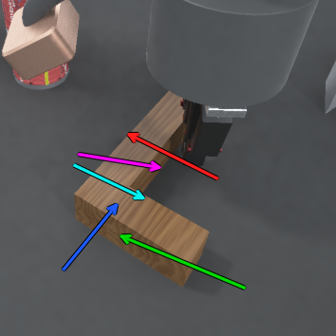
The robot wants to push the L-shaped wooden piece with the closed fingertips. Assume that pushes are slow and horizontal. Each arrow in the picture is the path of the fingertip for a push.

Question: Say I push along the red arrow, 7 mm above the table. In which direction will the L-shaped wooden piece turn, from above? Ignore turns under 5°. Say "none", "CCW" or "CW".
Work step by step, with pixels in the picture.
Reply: The push goes from (217, 178) to (129, 134).
In the picture, it goes mostly left.
The center of mass is at (155, 160). Projected to the push's height, it's at (154, 167).
The push's line passes above the center of mass.
Pushing left, above the center of mass, turns it counterclockwise.
Answer: CCW
